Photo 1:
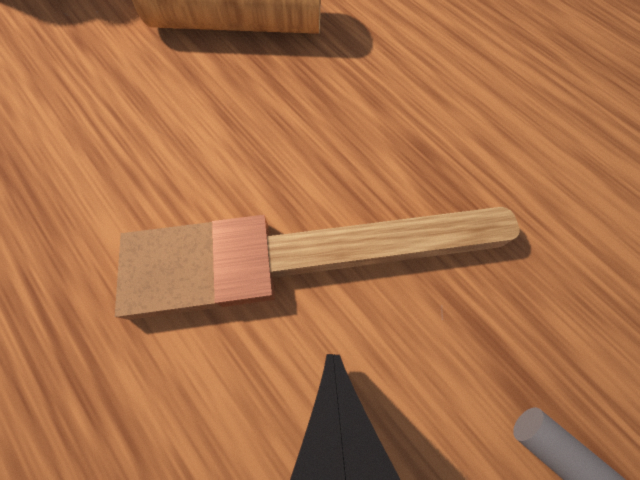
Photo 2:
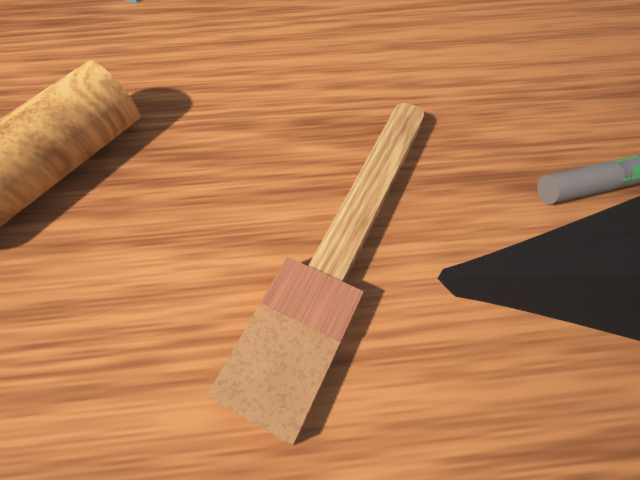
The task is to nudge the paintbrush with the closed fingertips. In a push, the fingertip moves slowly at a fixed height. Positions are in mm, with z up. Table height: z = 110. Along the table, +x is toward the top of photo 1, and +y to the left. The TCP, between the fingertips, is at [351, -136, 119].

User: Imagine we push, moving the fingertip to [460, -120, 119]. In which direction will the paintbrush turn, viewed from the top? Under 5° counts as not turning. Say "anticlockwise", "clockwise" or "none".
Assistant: anticlockwise
